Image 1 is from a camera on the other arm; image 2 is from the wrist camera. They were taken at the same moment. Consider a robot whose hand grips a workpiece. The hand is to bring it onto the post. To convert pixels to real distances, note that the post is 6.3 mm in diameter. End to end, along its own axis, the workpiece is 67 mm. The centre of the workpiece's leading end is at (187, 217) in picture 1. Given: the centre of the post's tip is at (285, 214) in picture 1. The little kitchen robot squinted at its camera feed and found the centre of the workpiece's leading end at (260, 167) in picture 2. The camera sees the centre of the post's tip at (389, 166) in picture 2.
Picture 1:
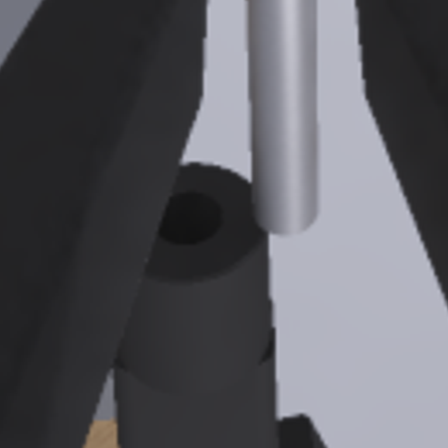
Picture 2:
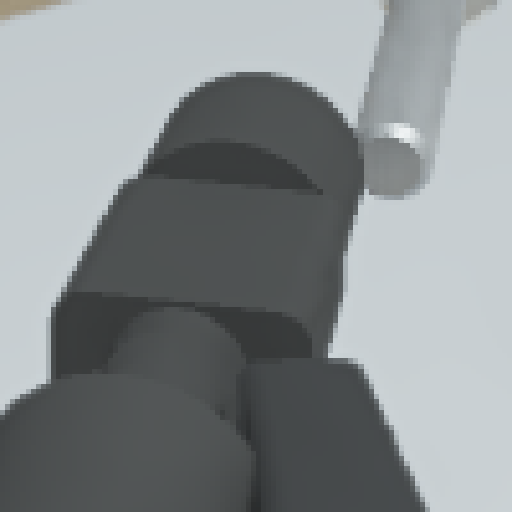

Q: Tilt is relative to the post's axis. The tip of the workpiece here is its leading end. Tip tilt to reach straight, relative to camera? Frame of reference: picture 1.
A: 4° toward the camera.
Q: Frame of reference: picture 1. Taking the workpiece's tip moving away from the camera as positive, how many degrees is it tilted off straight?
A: 4°
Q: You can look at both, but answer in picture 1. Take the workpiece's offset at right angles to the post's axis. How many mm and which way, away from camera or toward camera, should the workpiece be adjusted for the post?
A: 1.0 mm toward the camera.
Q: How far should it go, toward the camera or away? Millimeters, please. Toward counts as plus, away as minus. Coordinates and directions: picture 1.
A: +1.0 mm
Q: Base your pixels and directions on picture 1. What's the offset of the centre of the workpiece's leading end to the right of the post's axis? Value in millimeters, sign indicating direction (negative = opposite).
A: -9.3
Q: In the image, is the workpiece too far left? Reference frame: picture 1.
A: Yes
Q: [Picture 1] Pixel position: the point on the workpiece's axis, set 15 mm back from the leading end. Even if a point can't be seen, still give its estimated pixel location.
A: (194, 340)
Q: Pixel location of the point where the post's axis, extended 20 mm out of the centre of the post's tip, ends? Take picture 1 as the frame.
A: (289, 364)
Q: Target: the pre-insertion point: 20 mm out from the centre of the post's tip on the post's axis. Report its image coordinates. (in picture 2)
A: (355, 311)
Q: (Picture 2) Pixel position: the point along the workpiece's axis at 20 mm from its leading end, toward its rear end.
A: (210, 291)
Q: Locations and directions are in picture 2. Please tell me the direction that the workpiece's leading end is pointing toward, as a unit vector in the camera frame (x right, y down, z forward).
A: [0.20, -0.30, 0.93]
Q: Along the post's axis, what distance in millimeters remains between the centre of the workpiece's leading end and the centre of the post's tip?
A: 0.7 mm
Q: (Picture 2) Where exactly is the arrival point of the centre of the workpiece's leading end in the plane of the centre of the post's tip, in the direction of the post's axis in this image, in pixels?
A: (261, 163)
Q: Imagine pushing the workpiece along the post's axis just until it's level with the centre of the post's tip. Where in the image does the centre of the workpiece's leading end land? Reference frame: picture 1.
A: (187, 212)
